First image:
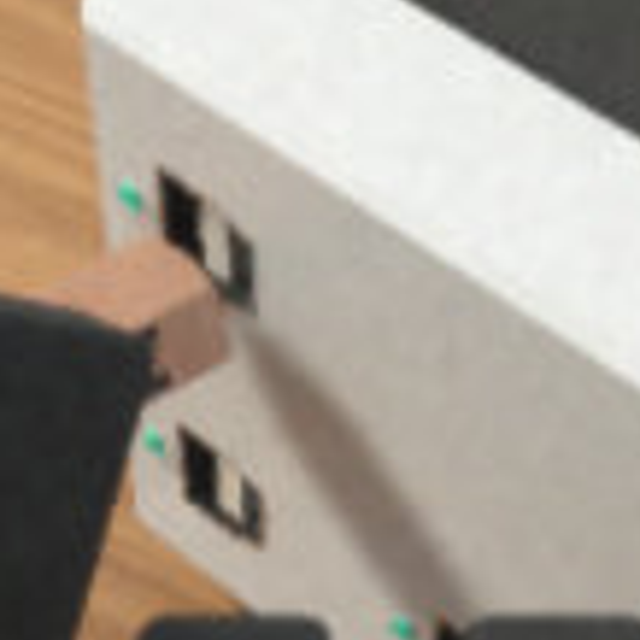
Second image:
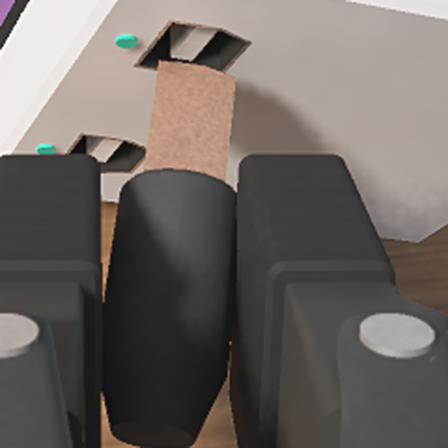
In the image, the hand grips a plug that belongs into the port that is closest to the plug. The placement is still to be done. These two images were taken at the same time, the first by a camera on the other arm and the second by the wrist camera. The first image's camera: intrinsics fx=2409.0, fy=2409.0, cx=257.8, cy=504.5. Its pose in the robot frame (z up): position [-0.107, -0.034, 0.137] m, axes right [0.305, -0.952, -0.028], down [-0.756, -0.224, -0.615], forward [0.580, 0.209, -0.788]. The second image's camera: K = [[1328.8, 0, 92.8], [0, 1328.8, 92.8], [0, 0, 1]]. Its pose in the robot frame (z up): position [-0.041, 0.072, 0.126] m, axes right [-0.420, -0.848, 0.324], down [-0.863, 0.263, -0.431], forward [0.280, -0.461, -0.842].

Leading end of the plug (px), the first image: (195, 302)
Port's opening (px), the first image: (206, 247)
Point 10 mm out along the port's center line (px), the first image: (93, 332)
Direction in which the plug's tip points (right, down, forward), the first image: [0.80, -0.47, 0.37]
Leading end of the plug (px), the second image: (195, 86)
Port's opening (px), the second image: (194, 51)
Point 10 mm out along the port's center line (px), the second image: (198, 147)
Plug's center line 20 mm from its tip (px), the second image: (171, 278)
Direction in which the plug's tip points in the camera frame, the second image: [0.14, -0.84, 0.52]
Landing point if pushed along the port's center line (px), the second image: (194, 65)
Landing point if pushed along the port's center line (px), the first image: (220, 283)
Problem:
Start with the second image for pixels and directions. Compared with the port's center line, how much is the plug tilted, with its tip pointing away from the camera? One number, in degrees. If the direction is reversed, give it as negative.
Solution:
5
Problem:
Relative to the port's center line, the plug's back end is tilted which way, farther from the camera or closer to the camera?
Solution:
Closer
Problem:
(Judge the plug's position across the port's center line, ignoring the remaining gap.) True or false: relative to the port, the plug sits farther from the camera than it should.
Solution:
True
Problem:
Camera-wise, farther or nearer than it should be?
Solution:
Farther
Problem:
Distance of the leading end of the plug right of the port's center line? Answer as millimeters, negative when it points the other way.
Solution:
-0.1
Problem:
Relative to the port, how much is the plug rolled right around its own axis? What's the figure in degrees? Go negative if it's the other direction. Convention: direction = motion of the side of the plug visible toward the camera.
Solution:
-19
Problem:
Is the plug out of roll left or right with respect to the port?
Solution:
Left
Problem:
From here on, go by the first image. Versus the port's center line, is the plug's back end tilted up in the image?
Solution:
Yes
